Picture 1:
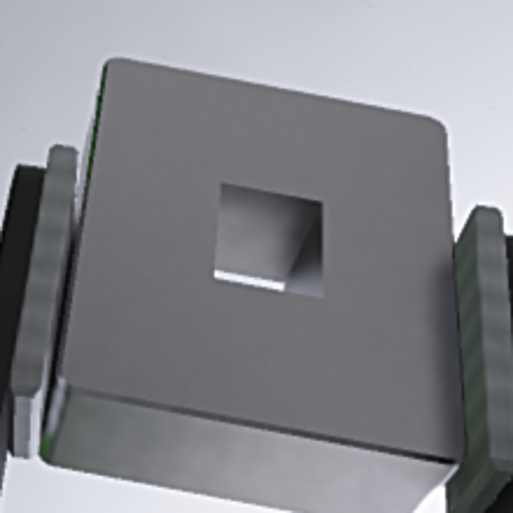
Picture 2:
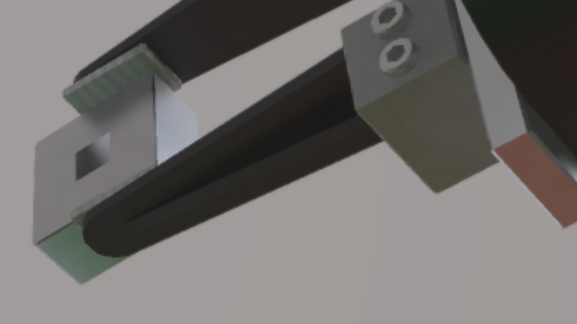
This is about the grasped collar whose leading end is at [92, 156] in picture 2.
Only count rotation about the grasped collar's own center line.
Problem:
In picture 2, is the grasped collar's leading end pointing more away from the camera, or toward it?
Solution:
Toward
